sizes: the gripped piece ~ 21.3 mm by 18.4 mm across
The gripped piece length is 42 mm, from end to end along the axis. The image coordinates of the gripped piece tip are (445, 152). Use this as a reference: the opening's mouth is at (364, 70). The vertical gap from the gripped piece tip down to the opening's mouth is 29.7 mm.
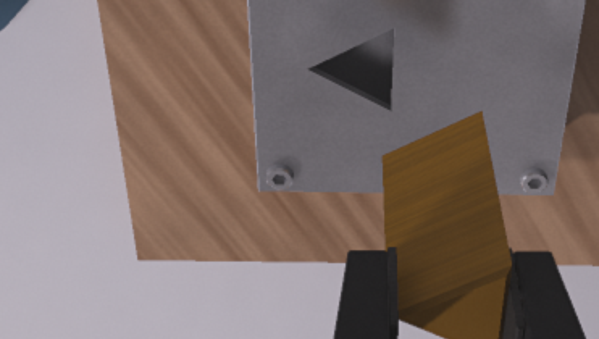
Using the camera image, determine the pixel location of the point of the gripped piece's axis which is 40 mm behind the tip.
(465, 309)
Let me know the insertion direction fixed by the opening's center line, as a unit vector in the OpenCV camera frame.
[-0.02, -0.54, 0.84]
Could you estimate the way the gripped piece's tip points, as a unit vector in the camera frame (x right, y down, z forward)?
[-0.03, -0.54, 0.84]
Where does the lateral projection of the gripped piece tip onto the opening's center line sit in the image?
(363, 153)
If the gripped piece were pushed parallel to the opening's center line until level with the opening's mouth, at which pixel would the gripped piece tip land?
(436, 70)
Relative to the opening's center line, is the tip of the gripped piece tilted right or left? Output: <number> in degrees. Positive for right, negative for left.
-1
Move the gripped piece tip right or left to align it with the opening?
Left
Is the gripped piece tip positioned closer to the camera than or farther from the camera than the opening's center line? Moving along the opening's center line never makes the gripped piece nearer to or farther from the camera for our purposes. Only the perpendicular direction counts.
Farther
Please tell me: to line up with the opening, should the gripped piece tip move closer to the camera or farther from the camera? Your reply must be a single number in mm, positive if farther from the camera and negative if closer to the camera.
-0.8
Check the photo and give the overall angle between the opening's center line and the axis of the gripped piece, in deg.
1 degree
